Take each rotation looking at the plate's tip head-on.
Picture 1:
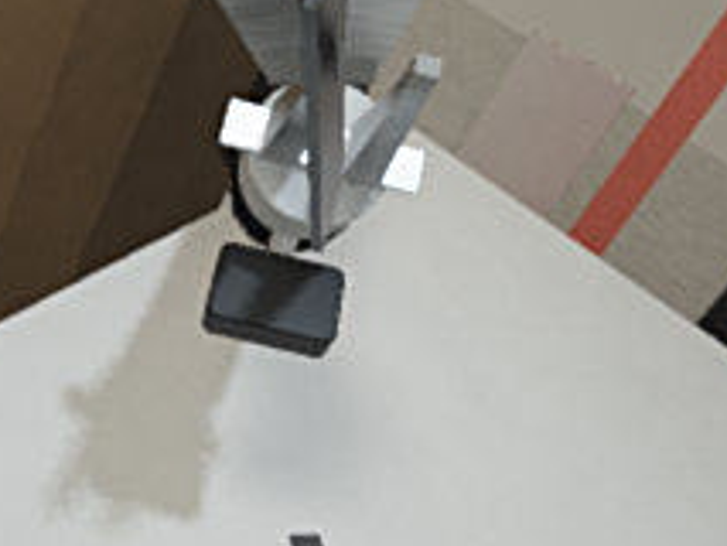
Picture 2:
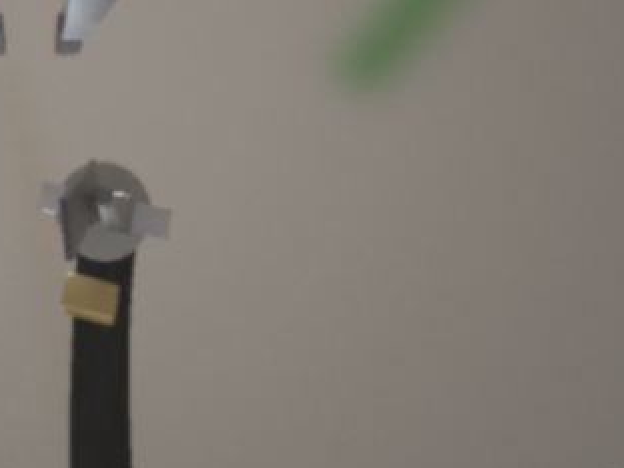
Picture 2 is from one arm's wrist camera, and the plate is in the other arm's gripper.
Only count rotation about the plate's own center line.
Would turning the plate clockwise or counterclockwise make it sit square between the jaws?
clockwise
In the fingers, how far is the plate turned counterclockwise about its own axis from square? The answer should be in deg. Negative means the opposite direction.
+16
